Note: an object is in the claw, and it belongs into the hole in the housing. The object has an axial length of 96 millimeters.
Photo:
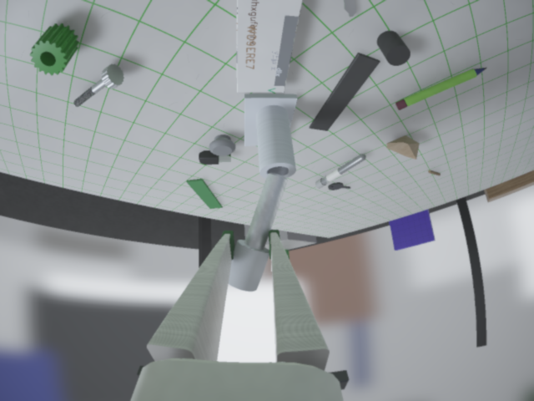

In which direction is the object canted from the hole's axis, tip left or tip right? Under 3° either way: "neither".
Right
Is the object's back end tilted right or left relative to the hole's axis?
Left
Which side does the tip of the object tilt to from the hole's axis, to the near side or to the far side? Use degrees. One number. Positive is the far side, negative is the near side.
-18
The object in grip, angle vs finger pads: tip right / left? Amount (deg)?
Right, 21°
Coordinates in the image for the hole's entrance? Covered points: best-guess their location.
[277, 171]
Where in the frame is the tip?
[278, 175]
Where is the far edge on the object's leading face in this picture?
[279, 177]
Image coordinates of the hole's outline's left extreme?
[267, 172]
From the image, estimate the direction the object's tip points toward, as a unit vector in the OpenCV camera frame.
[0.33, -0.95, 0.01]
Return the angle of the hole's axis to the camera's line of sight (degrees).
63°
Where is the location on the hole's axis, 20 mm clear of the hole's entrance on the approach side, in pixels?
[280, 194]
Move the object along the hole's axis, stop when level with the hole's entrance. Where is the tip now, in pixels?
[277, 171]
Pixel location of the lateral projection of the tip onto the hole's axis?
[278, 175]
